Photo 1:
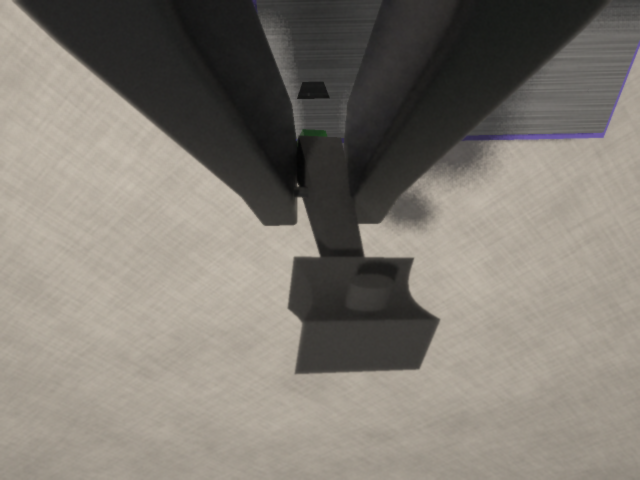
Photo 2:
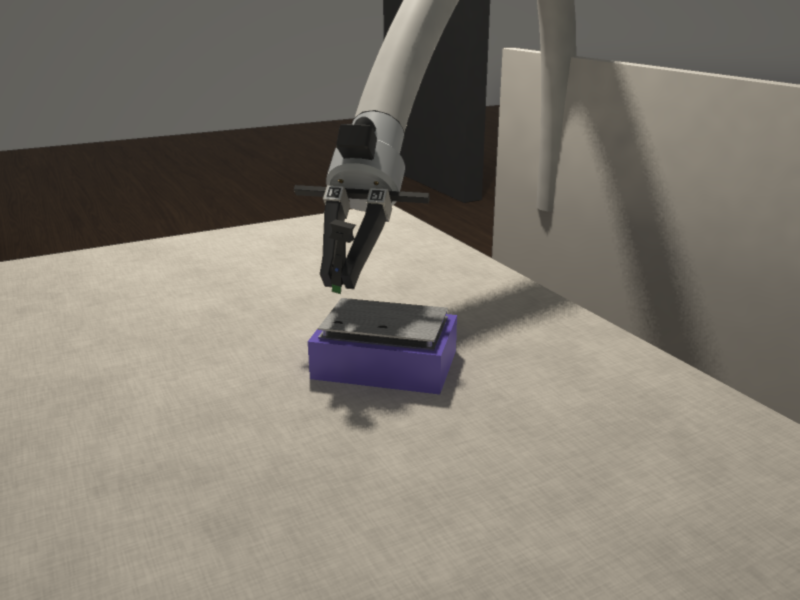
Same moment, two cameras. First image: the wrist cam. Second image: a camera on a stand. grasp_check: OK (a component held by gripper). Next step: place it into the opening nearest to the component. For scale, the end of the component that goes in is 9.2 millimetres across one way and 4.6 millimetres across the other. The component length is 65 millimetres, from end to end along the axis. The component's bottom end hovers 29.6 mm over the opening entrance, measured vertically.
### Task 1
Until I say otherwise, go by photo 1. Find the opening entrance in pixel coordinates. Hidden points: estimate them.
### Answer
x=313, y=90
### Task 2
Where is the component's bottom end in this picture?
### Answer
x=312, y=137
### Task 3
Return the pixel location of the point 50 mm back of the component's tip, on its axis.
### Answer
x=347, y=276
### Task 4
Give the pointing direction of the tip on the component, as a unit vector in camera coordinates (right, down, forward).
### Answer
[-0.13, -0.64, 0.76]
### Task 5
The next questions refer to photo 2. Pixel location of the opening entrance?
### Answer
x=338, y=322
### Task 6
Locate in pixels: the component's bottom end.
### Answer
x=337, y=292
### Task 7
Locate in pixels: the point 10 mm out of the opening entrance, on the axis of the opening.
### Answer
x=338, y=312
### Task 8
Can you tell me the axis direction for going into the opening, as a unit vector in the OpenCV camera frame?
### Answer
[0.00, 0.92, 0.40]
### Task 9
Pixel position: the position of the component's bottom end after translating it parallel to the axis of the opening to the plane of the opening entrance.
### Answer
x=338, y=322
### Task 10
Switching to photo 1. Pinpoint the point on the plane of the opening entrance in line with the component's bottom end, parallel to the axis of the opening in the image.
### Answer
x=313, y=90
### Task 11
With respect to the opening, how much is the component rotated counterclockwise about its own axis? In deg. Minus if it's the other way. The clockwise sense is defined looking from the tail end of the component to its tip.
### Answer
-8
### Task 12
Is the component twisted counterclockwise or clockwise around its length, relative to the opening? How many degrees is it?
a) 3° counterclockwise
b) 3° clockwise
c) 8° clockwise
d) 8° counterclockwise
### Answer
c
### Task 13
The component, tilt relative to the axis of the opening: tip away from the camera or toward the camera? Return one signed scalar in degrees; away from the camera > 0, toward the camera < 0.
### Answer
0
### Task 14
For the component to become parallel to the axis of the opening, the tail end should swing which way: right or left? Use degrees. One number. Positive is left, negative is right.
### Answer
7
